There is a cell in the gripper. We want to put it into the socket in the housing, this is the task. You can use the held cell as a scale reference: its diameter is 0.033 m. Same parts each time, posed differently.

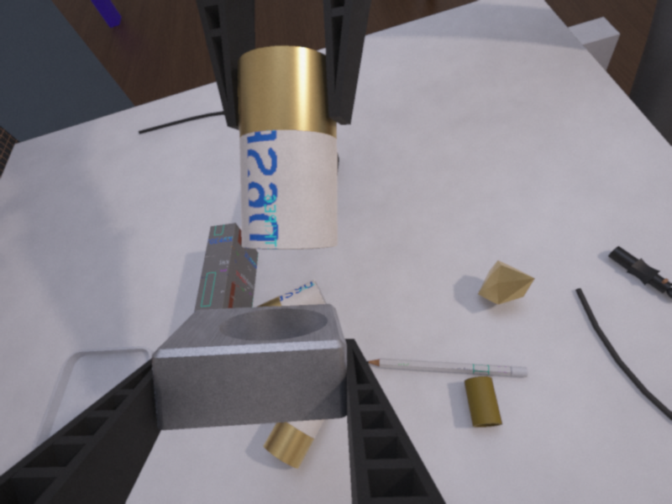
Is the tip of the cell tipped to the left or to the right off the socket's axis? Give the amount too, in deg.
left, 2°
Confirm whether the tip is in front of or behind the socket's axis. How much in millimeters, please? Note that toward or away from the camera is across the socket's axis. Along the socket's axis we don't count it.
behind, 13.9 mm
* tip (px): (290, 246)

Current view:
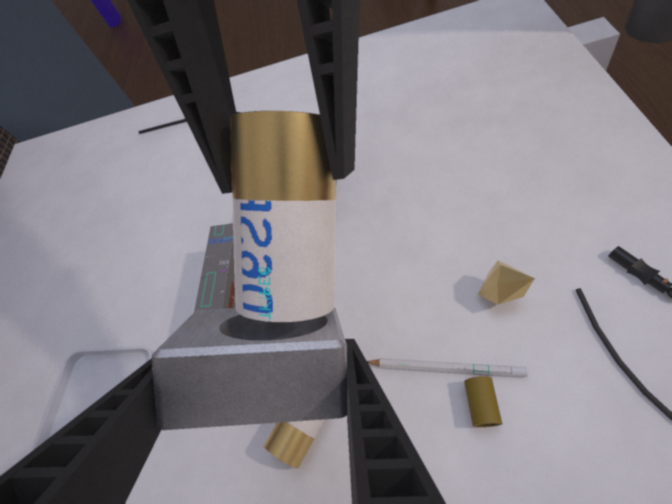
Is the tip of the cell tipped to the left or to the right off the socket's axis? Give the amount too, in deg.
left, 2°
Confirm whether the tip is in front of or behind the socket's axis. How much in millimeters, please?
behind, 7.6 mm
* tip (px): (285, 306)

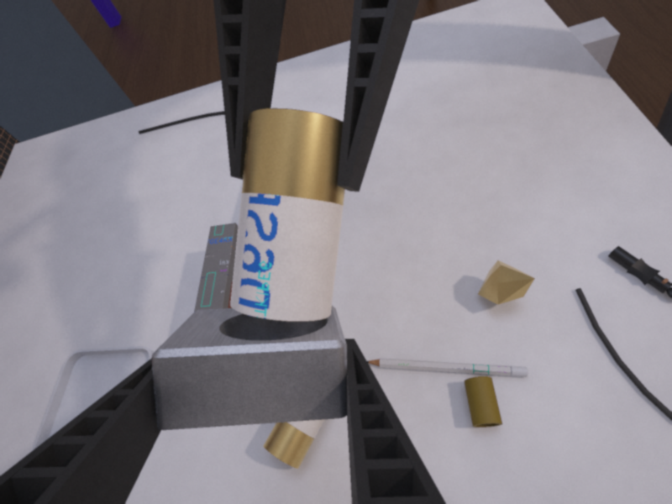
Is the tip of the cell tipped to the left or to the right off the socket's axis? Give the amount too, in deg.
left, 9°
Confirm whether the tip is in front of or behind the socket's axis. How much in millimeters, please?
behind, 4.9 mm
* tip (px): (281, 309)

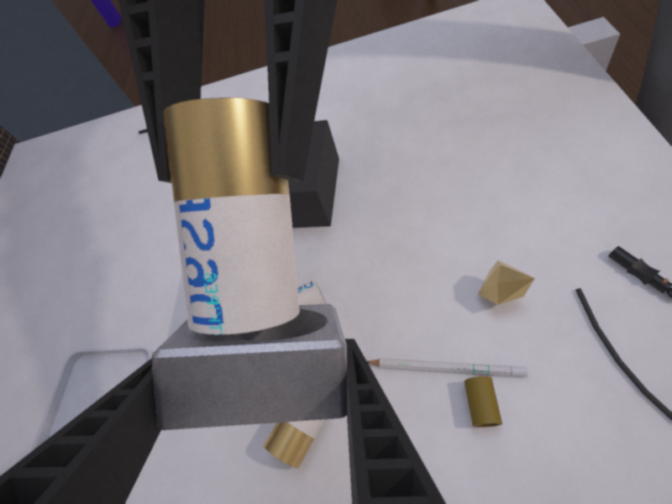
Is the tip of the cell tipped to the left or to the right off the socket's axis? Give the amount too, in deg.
right, 2°
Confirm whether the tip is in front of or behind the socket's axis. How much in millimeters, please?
in front, 3.6 mm
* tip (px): (245, 318)

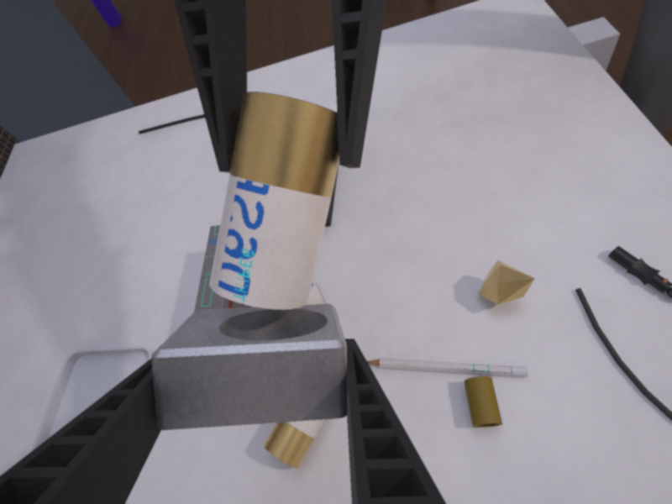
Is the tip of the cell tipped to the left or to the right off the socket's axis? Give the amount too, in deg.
left, 14°
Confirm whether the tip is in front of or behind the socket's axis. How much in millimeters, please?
behind, 8.9 mm
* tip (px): (259, 292)

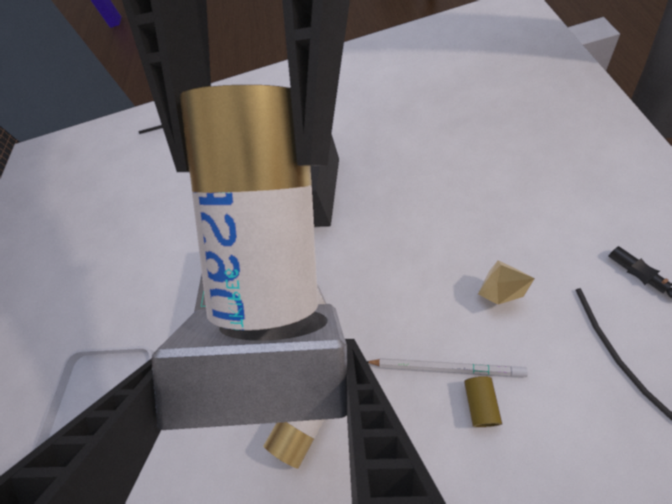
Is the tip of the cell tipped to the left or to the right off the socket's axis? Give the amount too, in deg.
right, 2°
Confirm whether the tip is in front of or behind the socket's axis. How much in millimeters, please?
in front, 5.6 mm
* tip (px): (263, 308)

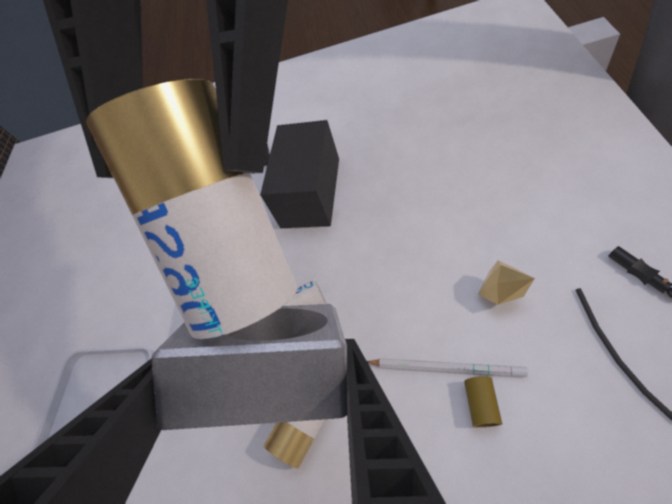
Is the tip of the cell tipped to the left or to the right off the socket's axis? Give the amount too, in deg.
right, 20°
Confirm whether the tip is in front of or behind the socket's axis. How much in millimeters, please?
in front, 7.6 mm
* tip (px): (245, 309)

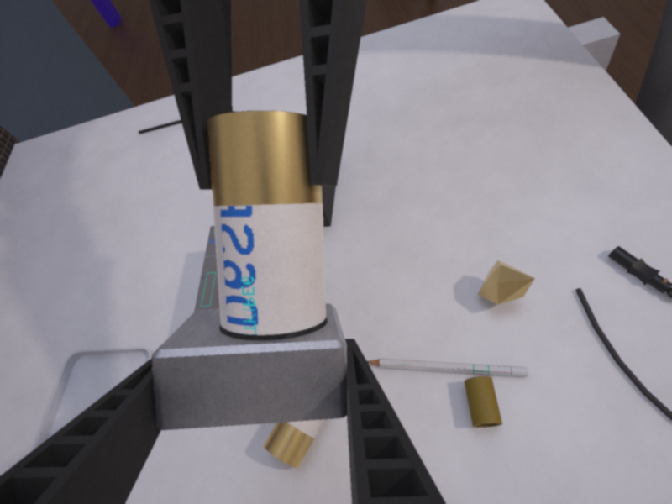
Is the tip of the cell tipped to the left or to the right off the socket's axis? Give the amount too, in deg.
0°
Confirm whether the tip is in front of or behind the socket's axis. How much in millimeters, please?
0.0 mm
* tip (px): (274, 318)
